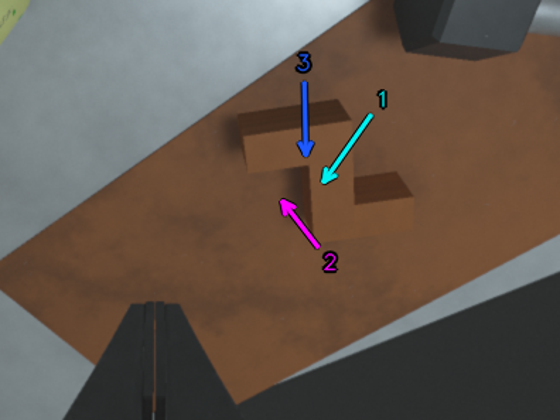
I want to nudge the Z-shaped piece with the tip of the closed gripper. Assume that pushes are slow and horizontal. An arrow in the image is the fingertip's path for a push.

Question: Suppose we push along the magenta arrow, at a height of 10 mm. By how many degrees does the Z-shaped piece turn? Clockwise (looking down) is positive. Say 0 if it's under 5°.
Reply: 22
